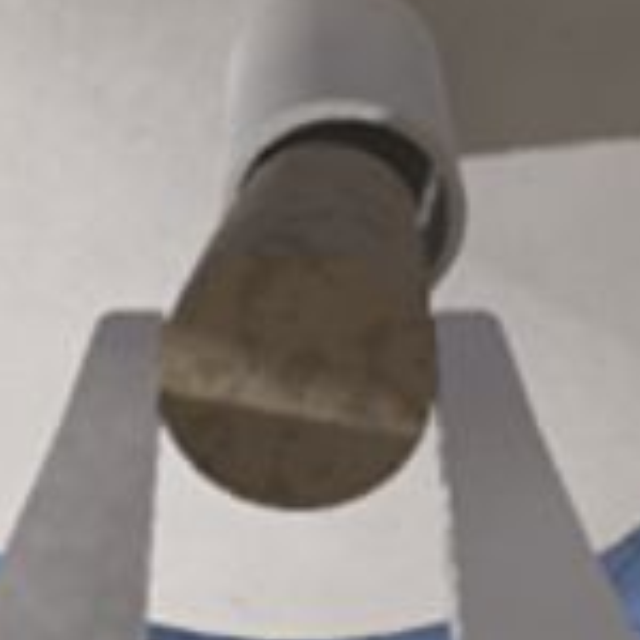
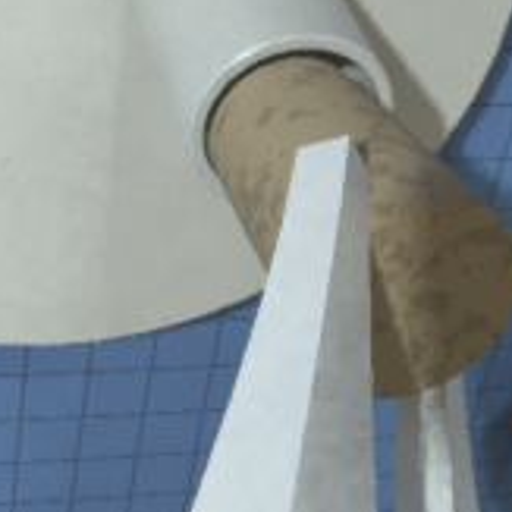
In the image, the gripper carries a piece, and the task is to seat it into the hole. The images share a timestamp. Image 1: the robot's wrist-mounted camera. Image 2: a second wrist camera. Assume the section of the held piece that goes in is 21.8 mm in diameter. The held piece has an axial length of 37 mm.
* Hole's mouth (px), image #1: x=341, y=217
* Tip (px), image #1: x=325, y=236
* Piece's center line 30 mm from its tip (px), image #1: x=300, y=348
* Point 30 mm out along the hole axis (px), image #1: x=349, y=366
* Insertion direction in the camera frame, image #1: [0.00, -0.34, 0.94]
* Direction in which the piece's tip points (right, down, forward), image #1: [0.08, -0.22, 0.97]
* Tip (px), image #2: x=287, y=133
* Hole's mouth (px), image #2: x=292, y=126
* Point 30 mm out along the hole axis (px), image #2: x=370, y=290
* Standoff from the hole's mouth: 2.7 mm
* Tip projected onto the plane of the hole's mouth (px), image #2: x=281, y=119
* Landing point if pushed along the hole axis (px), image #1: x=324, y=224
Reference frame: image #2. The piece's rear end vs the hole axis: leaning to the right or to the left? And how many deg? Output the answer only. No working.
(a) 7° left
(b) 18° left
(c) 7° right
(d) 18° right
c
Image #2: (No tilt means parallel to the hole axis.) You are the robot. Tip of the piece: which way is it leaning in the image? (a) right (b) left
b
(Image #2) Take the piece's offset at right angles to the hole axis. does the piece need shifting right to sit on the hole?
yes
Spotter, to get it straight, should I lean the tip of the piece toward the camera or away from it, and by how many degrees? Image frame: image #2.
Toward the camera, 5°
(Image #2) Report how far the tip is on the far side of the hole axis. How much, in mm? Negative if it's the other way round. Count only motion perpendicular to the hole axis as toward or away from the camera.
-1.7
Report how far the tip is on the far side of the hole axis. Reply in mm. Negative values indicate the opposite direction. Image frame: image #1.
0.7
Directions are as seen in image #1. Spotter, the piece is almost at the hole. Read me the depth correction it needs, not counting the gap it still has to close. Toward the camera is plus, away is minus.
+0.7 mm
